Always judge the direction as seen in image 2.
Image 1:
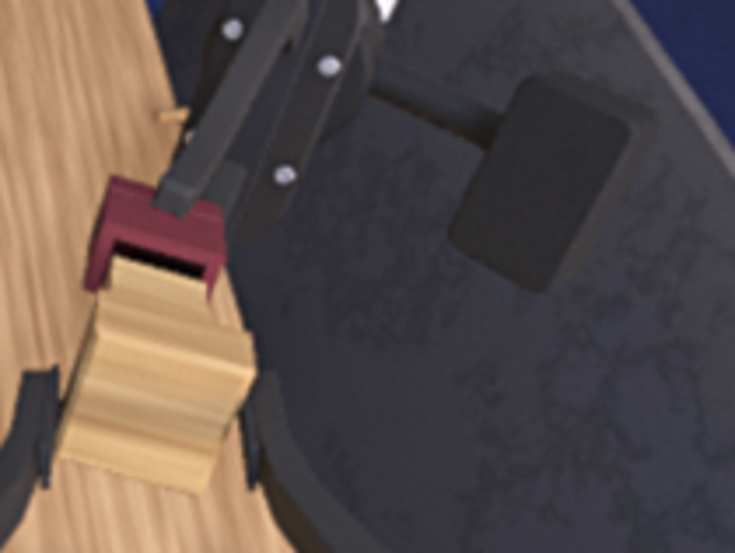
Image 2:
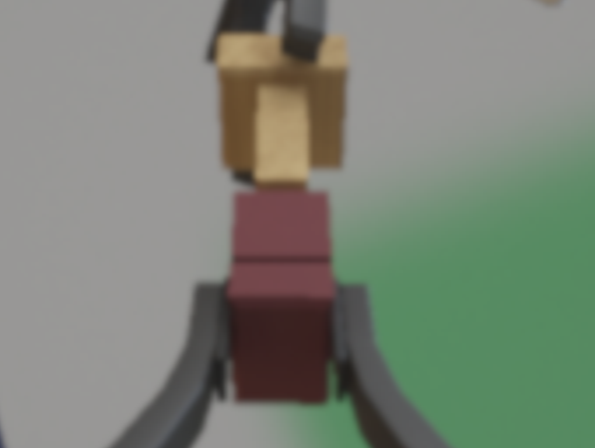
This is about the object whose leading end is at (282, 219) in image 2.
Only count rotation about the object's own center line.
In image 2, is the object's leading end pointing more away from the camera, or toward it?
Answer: Toward

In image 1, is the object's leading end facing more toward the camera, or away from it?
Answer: Away

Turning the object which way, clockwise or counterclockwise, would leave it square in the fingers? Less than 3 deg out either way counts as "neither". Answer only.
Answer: Clockwise
